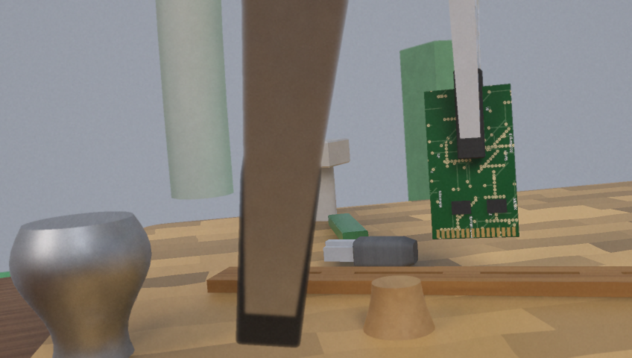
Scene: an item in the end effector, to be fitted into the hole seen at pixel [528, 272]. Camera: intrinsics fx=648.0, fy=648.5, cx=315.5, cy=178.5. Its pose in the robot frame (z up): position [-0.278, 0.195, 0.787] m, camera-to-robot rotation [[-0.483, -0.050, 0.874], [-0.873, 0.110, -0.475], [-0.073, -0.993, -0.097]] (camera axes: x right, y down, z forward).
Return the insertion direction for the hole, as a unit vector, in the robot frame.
[0.00, 0.00, -1.00]
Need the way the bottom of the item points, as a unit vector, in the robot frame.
[-0.07, 0.06, -1.00]
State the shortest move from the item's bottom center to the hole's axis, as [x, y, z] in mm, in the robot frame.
[-22.5, -5.6, 0.0]
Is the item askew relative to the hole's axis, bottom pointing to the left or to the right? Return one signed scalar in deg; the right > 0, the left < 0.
+1
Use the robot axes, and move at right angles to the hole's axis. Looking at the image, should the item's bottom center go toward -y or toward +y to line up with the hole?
-y
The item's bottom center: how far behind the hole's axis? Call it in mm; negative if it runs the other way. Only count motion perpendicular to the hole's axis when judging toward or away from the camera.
+12
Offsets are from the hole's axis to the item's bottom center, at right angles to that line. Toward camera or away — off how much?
12 mm away from the camera.
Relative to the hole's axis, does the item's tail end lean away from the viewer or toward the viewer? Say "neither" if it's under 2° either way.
away
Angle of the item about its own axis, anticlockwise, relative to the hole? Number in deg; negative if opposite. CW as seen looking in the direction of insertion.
0
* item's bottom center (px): (475,238)
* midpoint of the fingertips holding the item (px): (472,156)
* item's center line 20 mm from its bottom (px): (472,189)
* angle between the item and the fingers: 5°
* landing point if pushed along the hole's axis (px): (476,265)
